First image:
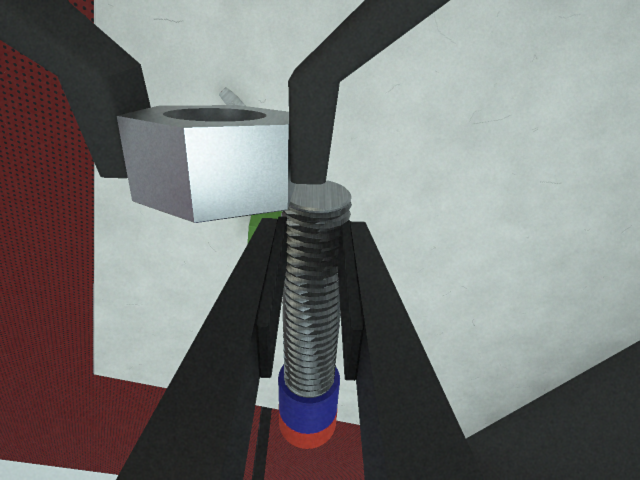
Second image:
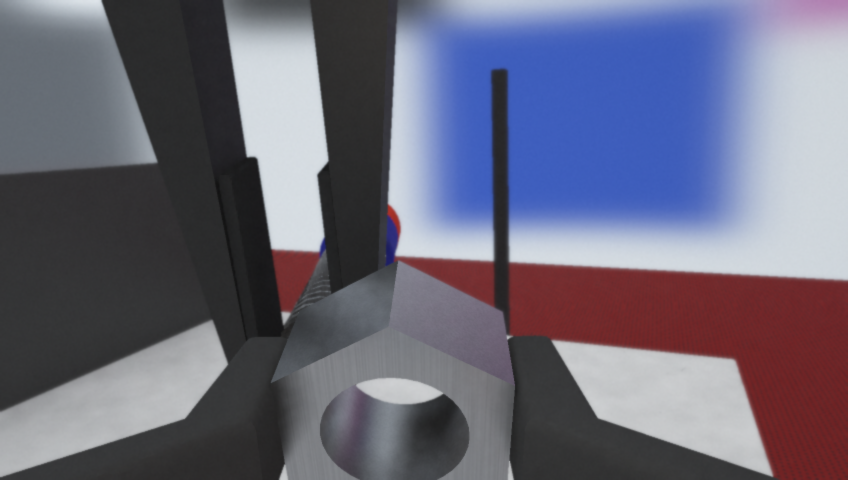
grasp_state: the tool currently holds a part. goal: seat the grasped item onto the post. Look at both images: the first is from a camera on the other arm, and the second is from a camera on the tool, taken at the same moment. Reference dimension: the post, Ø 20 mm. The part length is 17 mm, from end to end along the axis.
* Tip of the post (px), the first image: (316, 192)
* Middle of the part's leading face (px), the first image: (222, 192)
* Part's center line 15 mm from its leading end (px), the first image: (217, 124)
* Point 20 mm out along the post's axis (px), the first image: (319, 118)
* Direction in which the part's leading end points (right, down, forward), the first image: [-0.04, 0.90, 0.43]
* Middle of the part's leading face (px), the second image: (402, 356)
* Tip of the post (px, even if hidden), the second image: (295, 412)
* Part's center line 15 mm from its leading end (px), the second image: (395, 425)
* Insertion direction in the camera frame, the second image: [0.04, -0.34, 0.94]
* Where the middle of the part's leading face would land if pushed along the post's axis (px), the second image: (404, 336)
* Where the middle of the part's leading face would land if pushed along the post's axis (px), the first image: (224, 217)

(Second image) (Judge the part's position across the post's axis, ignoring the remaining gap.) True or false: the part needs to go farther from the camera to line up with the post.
True

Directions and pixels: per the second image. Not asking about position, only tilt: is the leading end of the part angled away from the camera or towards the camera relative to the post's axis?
Towards

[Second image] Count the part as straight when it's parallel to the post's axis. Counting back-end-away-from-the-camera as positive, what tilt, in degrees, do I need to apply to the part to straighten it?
-6.9 degrees

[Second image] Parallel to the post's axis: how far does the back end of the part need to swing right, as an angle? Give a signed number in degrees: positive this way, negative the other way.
-2.1

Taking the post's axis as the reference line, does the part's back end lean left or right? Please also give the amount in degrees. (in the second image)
Right, 2.1°

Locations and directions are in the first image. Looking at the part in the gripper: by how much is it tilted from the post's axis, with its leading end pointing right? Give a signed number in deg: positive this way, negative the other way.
-1.1

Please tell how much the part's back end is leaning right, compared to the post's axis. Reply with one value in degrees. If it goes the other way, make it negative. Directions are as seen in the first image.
+1.1
